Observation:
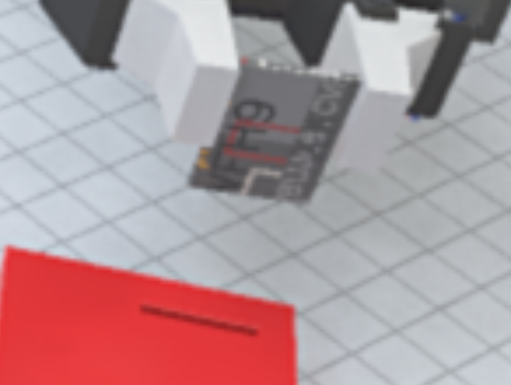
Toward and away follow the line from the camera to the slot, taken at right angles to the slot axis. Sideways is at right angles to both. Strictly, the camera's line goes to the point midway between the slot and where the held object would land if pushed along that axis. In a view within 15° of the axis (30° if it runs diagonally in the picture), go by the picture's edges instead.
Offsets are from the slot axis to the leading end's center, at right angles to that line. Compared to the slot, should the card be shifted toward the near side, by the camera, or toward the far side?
Toward the near side, 3 mm.
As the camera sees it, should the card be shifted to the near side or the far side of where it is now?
the near side
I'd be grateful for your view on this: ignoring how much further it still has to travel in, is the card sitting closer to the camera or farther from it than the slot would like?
farther
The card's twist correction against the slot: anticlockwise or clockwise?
The twist correction is clockwise.
